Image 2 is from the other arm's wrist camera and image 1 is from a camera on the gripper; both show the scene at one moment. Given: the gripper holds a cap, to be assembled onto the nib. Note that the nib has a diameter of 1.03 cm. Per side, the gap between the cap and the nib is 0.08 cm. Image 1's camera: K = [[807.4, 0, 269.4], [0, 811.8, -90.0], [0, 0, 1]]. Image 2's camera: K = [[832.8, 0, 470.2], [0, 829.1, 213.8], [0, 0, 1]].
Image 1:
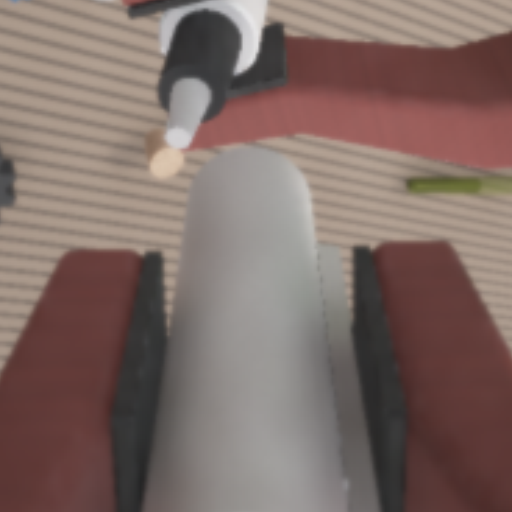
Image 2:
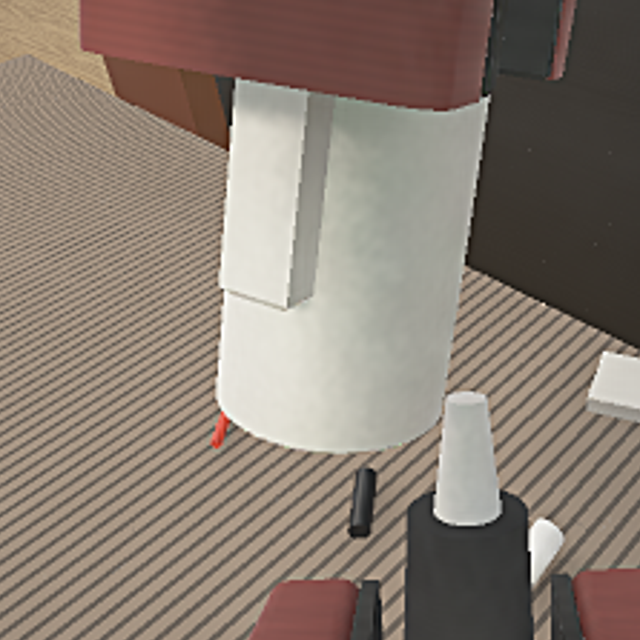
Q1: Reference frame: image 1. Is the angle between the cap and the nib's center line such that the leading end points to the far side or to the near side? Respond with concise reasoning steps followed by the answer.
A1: If it were straight, the cap would be seen about 43° from end-on
It's seen about 32° from end-on
Its back end leans 43 - 32 = 11° to the near side, so its leading end points to the far side
Answer: far side
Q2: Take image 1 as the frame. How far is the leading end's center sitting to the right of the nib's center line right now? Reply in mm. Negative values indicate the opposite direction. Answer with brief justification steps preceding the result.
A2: Leading end at [248, 201], nib at [178, 138]
Gap along the axis ≈ 2.2 mm
Pushed straight on, it lands at [250, 188]
Its miss has a component of 82.2 px right
Scale that way ≈ 8.14 px/mm
Offset = 82.2 / 8.14 = 10.1 mm
Answer: +10.1
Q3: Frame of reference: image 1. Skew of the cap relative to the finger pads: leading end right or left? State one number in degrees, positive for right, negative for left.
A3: 0
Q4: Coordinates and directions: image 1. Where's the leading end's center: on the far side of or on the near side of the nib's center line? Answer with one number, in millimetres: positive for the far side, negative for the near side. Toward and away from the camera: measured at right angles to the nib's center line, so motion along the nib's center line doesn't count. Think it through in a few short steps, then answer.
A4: Image 1: leading end at [248, 201], nib at [178, 138]
Image 2: leading end at [331, 397], nib at [466, 397]
Let g be the gap along the axis, d the offset away from image 1's camera, and s the offset to the right in image 1
s ≈ 10.1 mm
In image 1 it looks 4.7 mm out along the axis: 0.65 g + 0.76 d - 0.06 s = 4.7
In image 2 it looks 0.1 mm out along the axis: 0.96 g + 0.13 d - 0.26 s = 0.1
Solving: g = 2.1 mm, d = 5.1 mm
Answer: +5.1
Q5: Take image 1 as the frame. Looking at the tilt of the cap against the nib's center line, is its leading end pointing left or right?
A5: left
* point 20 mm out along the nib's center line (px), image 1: [138, 270]
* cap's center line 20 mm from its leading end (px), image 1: [247, 318]
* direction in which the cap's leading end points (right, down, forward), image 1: [-0.02, -0.22, 0.98]
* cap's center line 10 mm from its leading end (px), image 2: [348, 257]
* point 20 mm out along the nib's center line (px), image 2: [463, 133]
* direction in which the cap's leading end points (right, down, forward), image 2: [-0.14, 0.96, 0.23]
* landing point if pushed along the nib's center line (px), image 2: [332, 429]
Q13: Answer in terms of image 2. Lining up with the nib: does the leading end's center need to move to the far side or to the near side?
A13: far side
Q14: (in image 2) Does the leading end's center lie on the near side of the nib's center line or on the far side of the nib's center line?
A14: near side
